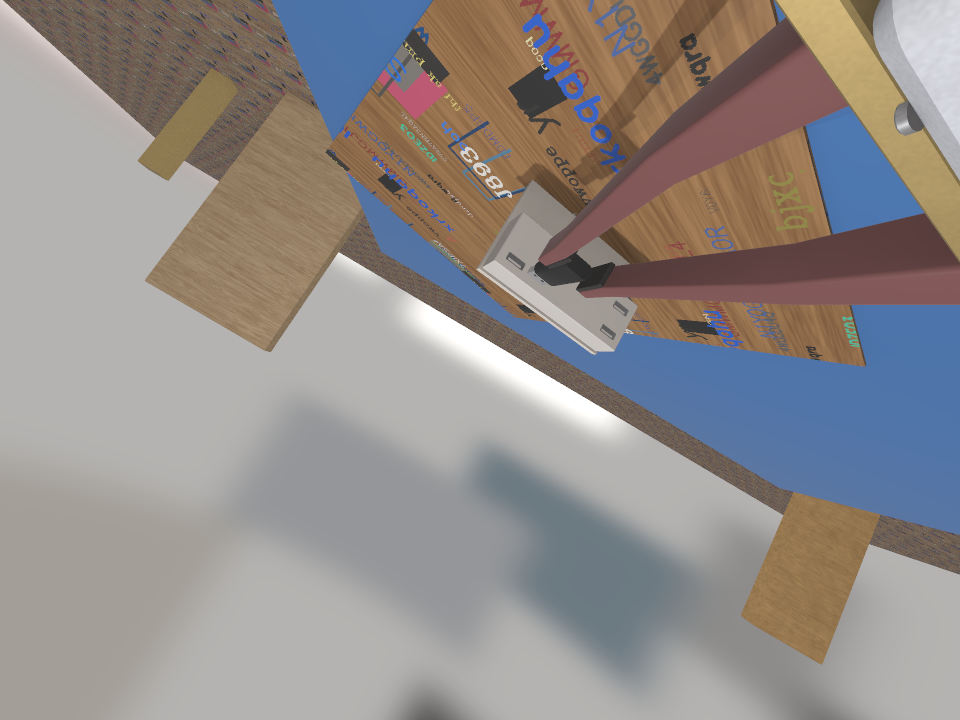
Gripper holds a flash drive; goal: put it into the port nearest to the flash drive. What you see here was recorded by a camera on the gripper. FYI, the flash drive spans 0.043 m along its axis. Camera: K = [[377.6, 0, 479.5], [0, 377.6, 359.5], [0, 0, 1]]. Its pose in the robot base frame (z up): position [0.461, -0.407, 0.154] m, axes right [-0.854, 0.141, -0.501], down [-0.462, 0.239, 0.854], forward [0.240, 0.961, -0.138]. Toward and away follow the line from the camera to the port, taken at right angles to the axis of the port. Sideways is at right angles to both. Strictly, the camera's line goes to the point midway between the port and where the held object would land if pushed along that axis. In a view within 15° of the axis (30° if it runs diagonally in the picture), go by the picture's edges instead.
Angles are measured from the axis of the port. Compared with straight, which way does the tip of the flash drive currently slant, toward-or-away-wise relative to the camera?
Away from the camera

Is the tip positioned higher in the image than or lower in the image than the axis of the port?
Lower

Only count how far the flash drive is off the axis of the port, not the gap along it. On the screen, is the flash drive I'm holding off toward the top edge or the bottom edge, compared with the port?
bottom

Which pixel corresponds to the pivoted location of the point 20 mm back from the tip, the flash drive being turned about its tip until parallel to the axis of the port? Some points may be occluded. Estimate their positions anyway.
(554, 269)

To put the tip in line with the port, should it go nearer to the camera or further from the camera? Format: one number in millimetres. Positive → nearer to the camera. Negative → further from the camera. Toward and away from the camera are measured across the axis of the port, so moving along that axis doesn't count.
1.7

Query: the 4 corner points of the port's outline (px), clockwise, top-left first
(509, 251), (525, 264), (521, 270), (505, 258)

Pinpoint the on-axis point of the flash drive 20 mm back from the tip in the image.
(553, 272)

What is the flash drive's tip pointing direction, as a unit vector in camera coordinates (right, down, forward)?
[-0.32, -0.10, 0.94]

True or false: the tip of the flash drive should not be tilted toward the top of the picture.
True

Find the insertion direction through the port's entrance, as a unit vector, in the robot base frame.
[0.52, 0.85, 0.00]

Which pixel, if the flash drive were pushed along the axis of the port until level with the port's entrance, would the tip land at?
(526, 279)

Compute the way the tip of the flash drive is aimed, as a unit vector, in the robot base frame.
[0.54, 0.84, -0.06]

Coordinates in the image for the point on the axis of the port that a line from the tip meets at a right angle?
(525, 256)

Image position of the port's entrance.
(515, 261)

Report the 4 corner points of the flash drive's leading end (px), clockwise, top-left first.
(530, 266), (546, 279), (542, 285), (526, 273)

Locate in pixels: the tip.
(536, 276)

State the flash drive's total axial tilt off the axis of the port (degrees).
4°
